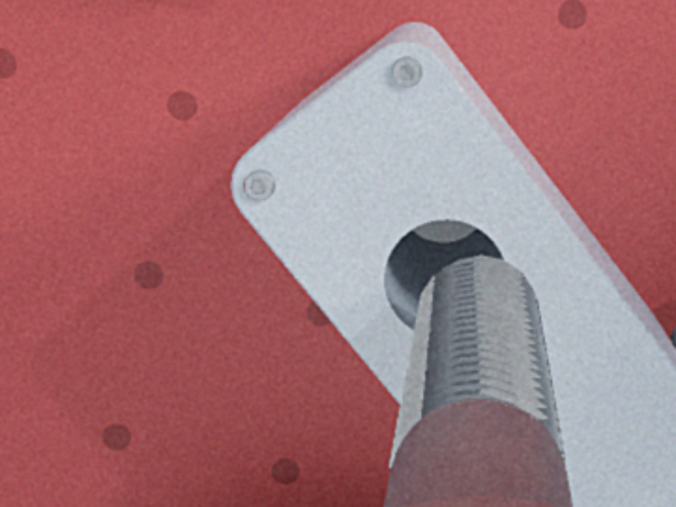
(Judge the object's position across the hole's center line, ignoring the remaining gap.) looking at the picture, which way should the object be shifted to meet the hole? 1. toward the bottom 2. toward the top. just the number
2
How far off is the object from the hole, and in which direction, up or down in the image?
3.1 mm down
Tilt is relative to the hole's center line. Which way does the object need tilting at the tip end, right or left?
Left
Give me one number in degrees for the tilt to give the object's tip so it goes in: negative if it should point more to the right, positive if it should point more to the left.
+2.0°
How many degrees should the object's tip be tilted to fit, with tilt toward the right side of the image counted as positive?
-2.0°
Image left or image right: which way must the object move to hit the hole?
Image left
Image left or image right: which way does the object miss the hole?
Image right
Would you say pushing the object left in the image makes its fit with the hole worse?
No
